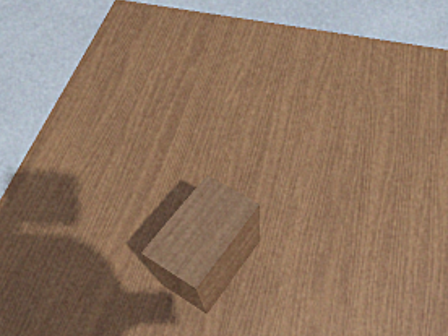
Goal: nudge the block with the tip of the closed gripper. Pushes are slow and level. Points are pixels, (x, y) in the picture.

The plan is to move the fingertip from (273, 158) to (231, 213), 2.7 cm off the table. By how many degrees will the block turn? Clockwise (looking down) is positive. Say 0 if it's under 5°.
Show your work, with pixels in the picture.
In the picture, it goes mostly down.
The center of mass is at (207, 246).
The push's line passes through the center of mass.
Pushing down, through the center of mass, slides it with almost no turn.
Answer: 0
